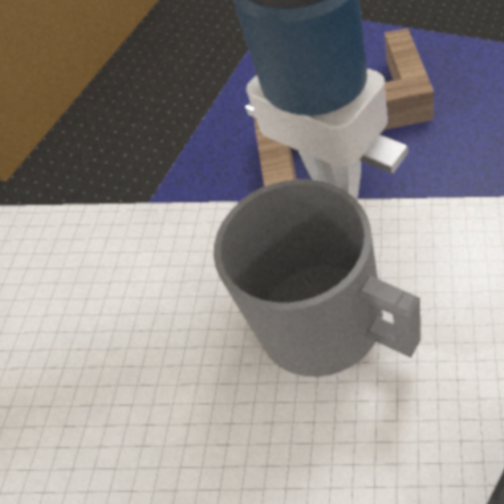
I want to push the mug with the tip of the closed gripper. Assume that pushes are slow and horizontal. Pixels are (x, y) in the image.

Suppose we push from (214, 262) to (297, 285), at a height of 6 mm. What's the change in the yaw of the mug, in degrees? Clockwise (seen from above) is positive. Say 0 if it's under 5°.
8

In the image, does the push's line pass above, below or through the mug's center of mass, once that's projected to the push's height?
Above it

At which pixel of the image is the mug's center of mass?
(319, 293)

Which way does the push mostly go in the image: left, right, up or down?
right
